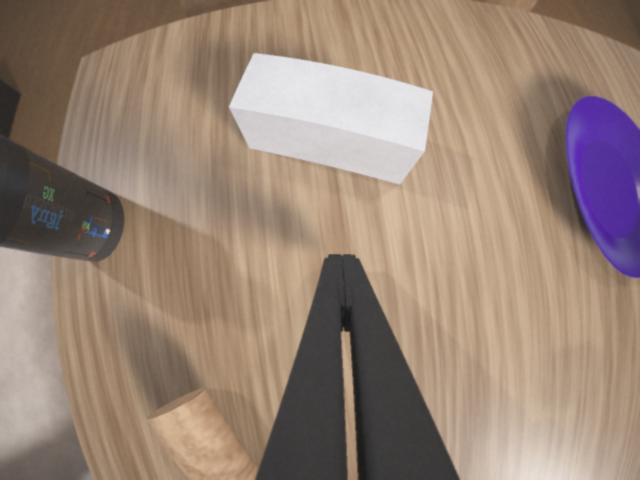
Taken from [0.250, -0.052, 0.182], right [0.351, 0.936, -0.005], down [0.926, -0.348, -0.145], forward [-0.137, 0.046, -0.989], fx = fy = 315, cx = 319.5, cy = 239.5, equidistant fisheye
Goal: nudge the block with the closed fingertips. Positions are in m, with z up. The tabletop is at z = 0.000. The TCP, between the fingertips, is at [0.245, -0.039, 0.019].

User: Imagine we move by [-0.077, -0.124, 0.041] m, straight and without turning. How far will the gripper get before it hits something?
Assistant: About 0.143 m

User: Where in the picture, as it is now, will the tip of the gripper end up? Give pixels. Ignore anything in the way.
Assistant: [66, 201]

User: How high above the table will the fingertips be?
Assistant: 0.060 m
